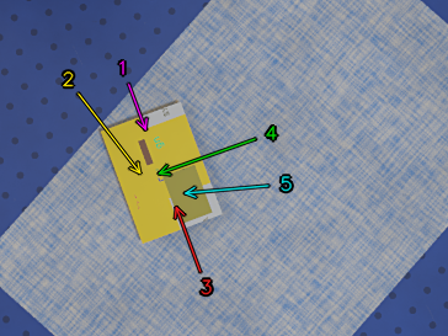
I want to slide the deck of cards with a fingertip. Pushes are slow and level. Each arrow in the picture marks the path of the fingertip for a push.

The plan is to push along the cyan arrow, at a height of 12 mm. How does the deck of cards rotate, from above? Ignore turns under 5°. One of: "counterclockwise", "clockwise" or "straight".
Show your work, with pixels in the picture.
The push goes from (268, 185) to (185, 193).
In the picture, it goes mostly left.
The center of mass is at (162, 172).
The push's line passes below the center of mass.
Pushing left, below the center of mass, turns it clockwise.
Answer: clockwise
